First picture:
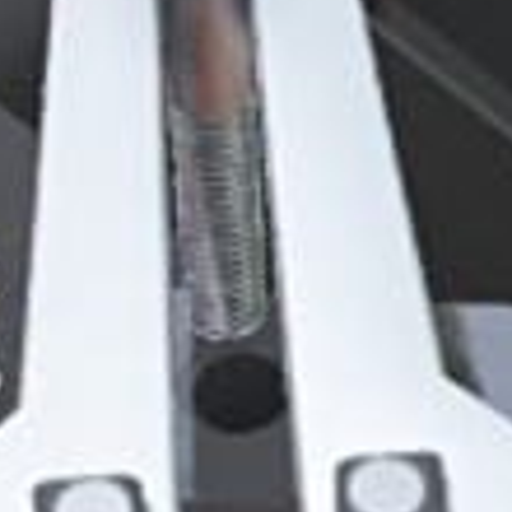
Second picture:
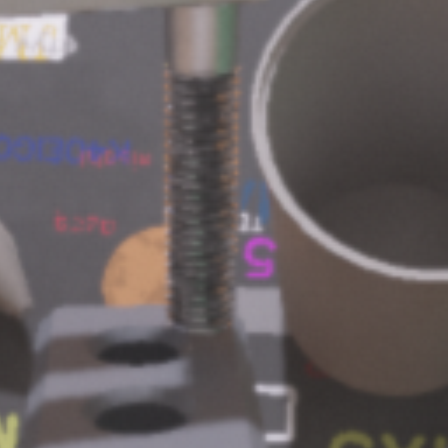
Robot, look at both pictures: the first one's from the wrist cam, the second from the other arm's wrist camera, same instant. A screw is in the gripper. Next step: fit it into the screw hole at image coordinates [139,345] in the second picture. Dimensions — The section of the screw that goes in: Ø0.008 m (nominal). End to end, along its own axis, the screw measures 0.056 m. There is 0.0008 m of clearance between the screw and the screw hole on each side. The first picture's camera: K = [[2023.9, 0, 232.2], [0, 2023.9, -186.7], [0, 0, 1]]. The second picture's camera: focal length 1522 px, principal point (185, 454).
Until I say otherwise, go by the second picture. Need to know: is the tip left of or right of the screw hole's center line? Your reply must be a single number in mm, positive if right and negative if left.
7
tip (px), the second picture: (199, 321)
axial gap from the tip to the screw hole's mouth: 2 mm
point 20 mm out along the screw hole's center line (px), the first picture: (217, 239)
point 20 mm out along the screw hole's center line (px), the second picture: (134, 172)
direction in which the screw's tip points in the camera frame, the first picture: [0.04, 0.81, 0.58]
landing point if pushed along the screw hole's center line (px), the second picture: (199, 336)
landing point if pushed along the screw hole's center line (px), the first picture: (228, 324)
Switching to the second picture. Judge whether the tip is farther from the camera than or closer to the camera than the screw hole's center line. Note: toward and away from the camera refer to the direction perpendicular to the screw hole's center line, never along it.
farther
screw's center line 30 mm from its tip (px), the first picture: (211, 87)
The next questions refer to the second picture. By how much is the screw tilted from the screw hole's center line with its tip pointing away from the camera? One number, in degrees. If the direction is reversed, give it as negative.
3
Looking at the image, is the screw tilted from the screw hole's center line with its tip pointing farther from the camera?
yes
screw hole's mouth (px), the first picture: (239, 382)
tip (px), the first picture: (226, 311)
